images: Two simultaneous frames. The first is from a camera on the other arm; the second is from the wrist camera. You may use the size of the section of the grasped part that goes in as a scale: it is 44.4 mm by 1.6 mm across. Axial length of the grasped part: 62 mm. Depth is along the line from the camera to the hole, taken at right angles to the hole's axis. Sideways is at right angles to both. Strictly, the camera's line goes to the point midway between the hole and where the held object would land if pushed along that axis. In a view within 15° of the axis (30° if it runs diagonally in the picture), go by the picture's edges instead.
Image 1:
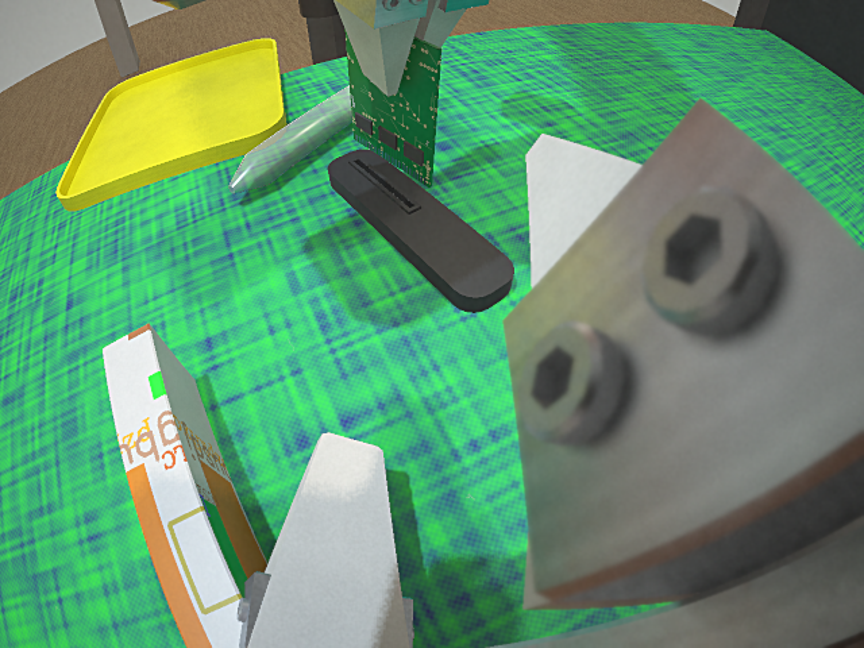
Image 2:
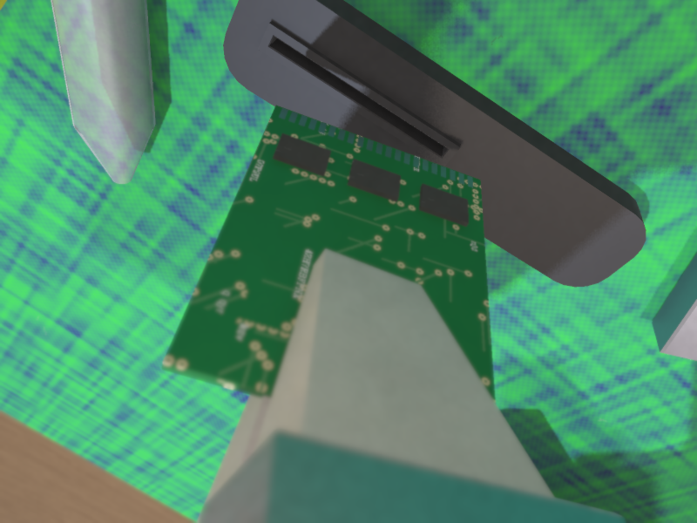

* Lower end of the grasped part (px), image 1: [391, 161]
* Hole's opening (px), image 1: [382, 181]
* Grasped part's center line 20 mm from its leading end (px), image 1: [390, 123]
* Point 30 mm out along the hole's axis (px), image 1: [376, 123]
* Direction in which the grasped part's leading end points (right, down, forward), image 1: [-0.05, 0.47, 0.88]
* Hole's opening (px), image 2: [360, 99]
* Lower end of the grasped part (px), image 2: [379, 146]
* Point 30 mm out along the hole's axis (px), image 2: [327, 165]
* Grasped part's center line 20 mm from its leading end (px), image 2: [370, 207]
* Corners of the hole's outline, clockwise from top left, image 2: [273, 36], [447, 149], [441, 157], [269, 46]
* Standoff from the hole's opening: 15 mm
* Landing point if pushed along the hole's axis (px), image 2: [391, 115]
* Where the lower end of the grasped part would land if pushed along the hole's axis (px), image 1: [393, 188]
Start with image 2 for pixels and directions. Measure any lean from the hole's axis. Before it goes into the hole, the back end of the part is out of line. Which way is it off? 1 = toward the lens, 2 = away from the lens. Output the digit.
2
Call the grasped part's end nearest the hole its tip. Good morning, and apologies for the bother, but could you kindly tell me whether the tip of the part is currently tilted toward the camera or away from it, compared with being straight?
Toward
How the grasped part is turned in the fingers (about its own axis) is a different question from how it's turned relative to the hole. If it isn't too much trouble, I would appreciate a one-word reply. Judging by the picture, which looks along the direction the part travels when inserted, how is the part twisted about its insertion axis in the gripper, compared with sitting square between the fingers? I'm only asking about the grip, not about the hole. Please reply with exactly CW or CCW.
CCW
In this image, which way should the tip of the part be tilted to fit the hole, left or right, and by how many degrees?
Right, 7 degrees
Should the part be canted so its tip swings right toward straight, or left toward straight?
Right
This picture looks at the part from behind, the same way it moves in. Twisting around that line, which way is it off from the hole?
Counterclockwise.
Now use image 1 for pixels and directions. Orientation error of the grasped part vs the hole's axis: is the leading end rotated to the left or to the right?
Left
